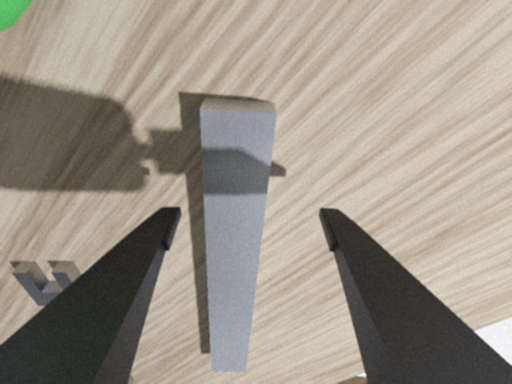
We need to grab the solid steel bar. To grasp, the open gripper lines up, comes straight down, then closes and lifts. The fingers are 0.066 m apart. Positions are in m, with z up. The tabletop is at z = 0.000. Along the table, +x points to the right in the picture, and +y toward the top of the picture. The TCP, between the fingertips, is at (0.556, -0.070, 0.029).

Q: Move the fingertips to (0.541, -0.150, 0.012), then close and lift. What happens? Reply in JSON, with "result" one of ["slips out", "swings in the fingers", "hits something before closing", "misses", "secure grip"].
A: {"result": "secure grip"}

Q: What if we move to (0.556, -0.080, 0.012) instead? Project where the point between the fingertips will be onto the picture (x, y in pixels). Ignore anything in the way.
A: (250, 204)

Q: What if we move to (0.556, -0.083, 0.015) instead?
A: (251, 212)

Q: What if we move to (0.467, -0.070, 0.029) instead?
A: (62, 211)

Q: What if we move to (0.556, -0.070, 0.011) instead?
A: (250, 189)
